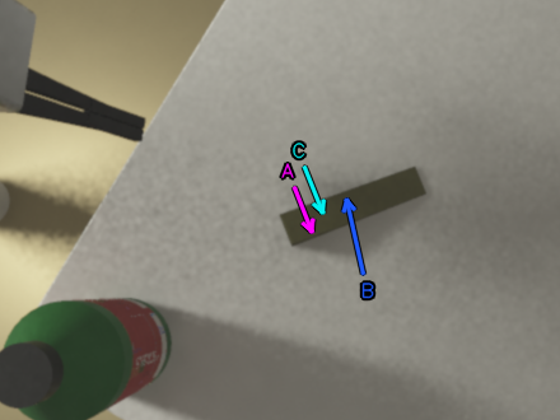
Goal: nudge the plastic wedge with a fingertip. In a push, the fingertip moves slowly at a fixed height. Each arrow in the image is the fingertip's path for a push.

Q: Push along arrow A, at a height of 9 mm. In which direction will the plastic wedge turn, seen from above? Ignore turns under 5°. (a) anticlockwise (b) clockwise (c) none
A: a
